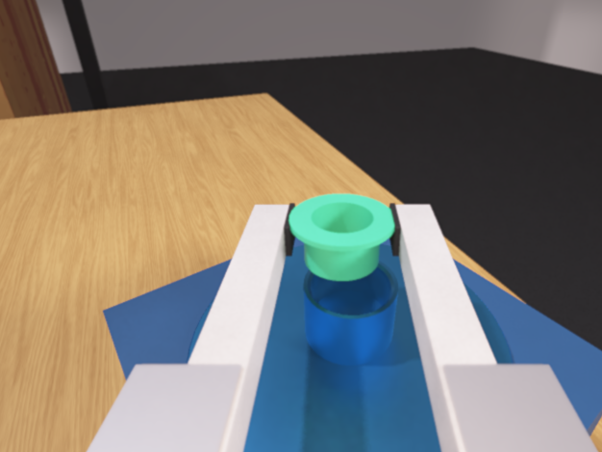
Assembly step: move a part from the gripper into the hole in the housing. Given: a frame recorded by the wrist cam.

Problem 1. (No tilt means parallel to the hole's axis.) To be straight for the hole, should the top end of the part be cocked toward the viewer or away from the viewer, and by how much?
Toward the viewer, 3°

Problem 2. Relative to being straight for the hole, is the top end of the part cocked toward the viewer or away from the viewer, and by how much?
Away from the viewer, 3°

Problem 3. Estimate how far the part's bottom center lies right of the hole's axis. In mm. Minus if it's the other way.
-4.1

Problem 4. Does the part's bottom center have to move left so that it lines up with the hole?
no

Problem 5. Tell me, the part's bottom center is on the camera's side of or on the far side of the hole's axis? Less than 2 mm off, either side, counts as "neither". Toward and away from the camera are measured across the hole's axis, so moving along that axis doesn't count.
far side
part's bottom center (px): [341, 257]
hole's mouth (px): [350, 282]
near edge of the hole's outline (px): [350, 313]
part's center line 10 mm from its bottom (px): [342, 235]
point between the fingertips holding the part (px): [342, 216]
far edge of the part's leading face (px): [342, 237]
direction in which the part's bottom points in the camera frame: [-0.02, 0.90, 0.44]
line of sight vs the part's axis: 55 deg
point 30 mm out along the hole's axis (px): [353, 220]
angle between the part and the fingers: 91 deg
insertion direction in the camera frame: [-0.02, 0.88, 0.48]
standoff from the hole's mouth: 10.4 mm
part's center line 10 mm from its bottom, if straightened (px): [342, 236]
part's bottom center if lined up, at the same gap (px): [351, 262]
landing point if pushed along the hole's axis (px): [341, 277]
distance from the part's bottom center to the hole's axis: 5.0 mm
